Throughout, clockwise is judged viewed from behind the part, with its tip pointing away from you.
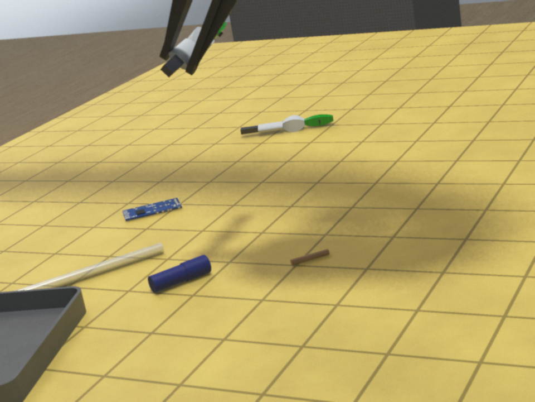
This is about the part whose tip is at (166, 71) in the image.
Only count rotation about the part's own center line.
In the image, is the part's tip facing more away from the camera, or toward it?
toward
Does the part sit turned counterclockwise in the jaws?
yes
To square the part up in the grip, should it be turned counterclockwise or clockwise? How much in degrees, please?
clockwise, 15.8 degrees
